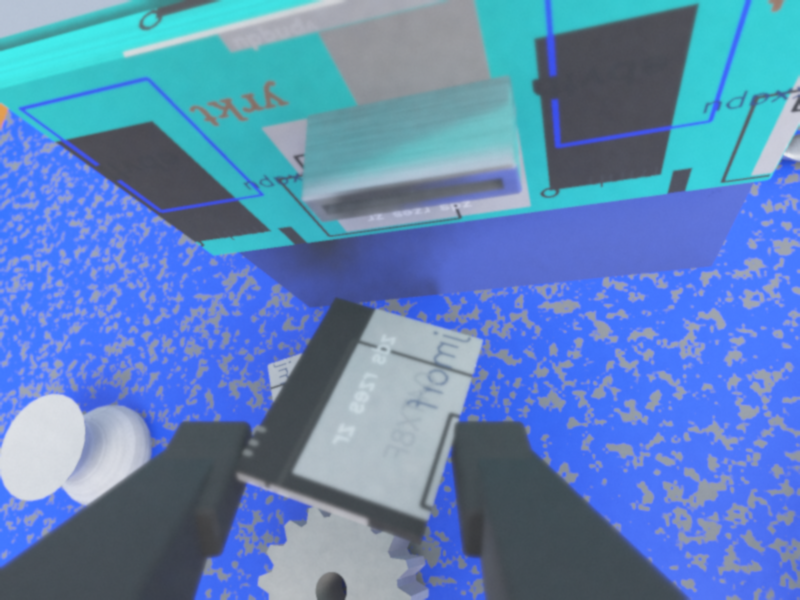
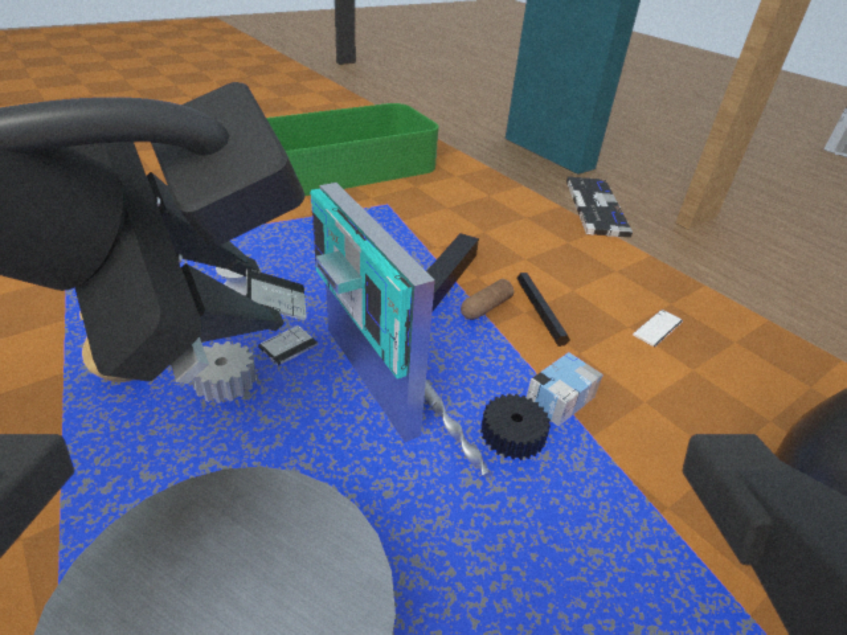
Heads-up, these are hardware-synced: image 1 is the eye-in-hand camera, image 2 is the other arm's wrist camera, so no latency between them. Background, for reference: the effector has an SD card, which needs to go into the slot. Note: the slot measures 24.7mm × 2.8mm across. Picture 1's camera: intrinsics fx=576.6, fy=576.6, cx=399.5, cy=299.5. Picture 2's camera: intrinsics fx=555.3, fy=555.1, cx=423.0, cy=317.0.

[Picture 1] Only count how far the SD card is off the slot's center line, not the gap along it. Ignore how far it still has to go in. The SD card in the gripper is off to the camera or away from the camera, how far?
Away from the camera, 19 mm.
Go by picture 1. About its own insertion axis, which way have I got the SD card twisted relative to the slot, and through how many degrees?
Clockwise, through 17 degrees.
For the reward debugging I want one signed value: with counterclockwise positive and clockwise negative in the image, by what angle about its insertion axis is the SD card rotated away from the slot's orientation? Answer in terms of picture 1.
-17°
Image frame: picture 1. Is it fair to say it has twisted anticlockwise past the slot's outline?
No
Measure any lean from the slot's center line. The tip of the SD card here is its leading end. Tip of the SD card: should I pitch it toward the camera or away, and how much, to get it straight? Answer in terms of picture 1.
Toward, 25°
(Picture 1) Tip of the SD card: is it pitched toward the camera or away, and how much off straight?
Away, 25°
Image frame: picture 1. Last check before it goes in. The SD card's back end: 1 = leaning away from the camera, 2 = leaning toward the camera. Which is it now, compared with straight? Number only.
2
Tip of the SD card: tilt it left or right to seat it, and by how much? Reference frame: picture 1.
Left by 18°
